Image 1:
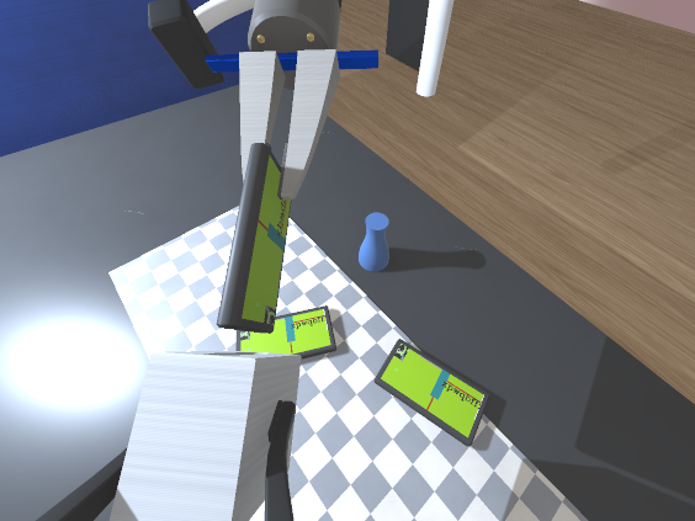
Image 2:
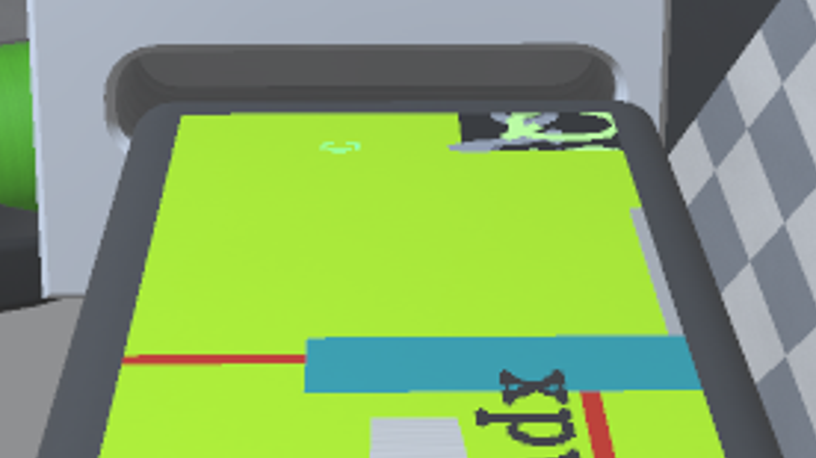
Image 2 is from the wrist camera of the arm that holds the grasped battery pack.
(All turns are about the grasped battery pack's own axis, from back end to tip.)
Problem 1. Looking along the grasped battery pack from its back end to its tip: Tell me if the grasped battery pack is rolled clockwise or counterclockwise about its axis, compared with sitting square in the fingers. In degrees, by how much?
0°

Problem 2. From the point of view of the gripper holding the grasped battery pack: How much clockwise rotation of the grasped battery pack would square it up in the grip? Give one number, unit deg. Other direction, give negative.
0
